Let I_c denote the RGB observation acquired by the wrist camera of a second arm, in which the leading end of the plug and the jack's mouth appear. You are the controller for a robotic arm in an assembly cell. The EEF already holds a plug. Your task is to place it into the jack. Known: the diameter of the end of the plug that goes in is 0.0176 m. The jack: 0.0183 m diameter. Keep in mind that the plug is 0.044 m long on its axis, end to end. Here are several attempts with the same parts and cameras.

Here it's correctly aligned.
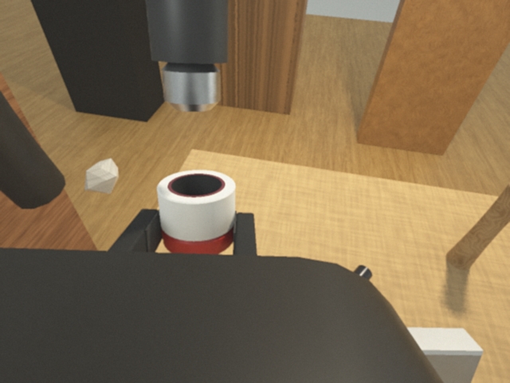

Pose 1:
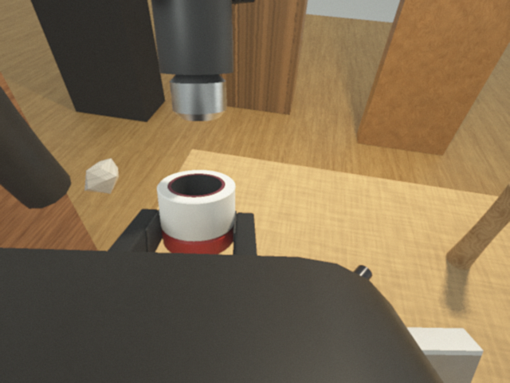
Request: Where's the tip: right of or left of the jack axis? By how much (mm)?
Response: 2 mm right

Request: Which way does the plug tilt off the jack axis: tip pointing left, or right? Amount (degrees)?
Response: 1.9 degrees right

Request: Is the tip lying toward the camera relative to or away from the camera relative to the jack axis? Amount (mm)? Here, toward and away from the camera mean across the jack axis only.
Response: 1 mm away
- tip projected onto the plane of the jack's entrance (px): (203, 182)
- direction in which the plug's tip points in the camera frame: [0.00, 0.91, 0.42]

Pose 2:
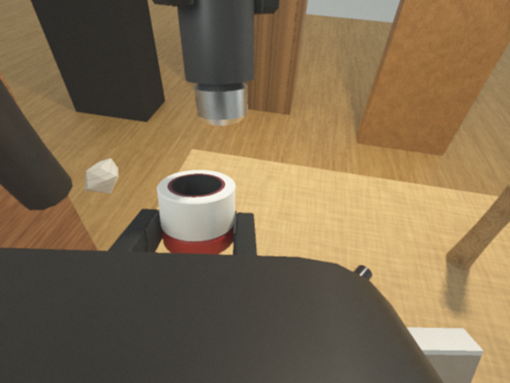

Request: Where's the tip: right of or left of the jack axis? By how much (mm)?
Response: 10 mm right

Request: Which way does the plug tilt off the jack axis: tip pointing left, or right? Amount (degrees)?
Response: 3.1 degrees right

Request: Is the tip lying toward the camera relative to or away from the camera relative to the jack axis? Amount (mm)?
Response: 5 mm away
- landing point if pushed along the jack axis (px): (223, 177)
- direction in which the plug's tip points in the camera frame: [0.01, 0.88, 0.48]

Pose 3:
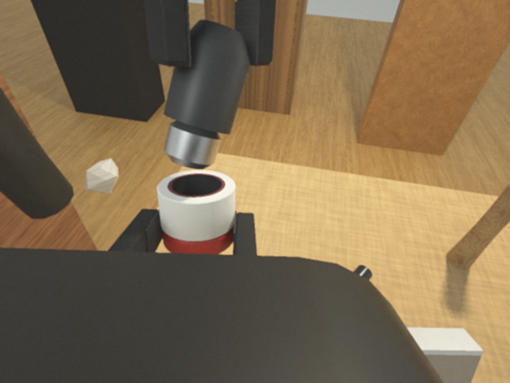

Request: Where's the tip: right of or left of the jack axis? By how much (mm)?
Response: 3 mm left

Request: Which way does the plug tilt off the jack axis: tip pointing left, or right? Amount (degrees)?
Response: 17.0 degrees left

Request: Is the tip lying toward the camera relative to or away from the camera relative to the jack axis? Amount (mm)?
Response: 1 mm toward
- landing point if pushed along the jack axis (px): (189, 185)
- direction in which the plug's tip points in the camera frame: [-0.30, 0.92, 0.25]
